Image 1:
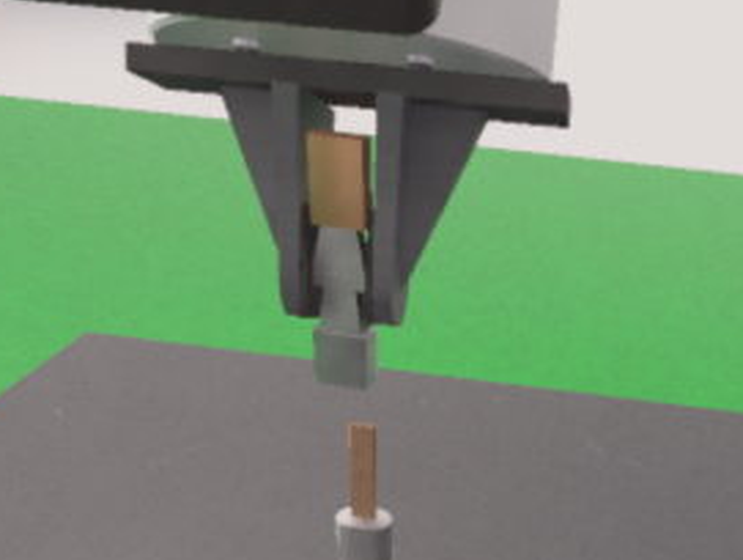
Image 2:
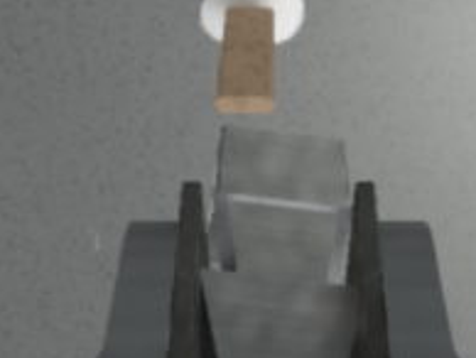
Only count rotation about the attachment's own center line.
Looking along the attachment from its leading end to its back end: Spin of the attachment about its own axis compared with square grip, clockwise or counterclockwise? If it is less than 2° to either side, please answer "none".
Counterclockwise

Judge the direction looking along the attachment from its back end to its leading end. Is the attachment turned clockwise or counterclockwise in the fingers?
Clockwise

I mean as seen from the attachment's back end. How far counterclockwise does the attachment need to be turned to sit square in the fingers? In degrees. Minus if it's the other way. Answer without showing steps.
9

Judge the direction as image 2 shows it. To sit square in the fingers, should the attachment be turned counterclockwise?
Yes
